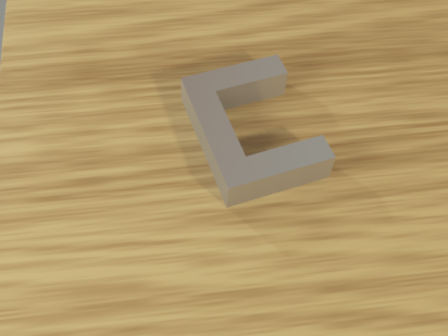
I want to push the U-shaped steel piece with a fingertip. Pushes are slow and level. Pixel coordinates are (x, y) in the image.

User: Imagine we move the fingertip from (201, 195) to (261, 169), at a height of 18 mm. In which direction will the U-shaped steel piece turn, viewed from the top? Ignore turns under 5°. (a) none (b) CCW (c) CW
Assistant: b
